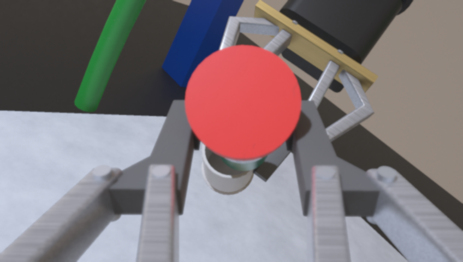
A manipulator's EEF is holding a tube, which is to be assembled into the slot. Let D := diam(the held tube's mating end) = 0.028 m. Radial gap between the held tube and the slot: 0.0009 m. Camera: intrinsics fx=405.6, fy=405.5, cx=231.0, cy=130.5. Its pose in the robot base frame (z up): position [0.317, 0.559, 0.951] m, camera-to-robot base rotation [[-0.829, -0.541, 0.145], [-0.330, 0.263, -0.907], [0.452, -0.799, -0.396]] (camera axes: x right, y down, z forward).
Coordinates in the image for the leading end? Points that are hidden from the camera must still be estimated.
(243, 144)
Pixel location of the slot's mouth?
(230, 149)
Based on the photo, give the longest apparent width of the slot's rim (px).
52 px
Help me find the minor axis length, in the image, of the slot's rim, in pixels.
50 px
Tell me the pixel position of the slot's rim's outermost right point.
(256, 154)
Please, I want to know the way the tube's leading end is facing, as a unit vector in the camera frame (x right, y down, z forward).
[0.03, 0.16, 0.99]
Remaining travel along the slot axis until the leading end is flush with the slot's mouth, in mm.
17 mm
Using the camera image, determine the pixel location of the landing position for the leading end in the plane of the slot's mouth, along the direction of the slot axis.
(241, 153)
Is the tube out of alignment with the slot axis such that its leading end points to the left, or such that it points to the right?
Right
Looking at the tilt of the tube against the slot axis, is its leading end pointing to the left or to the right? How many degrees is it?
Right, 2.4 degrees
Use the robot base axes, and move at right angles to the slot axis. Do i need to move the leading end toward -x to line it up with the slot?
No
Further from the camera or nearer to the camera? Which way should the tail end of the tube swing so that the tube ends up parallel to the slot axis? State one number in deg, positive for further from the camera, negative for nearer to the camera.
9.5
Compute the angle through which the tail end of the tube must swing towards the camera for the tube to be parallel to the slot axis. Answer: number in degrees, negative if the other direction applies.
-9.5
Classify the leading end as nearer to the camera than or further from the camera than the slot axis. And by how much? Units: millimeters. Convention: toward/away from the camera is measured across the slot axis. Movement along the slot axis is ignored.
Nearer, 1 mm
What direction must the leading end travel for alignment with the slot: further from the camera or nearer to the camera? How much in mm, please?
Further, 1 mm
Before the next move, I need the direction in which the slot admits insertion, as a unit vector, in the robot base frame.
[0.00, -0.76, -0.64]
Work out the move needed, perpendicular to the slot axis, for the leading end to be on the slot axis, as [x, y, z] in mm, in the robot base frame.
[6.1, 1.2, -1.3]
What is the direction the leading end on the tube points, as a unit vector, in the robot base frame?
[0.03, -0.86, -0.51]
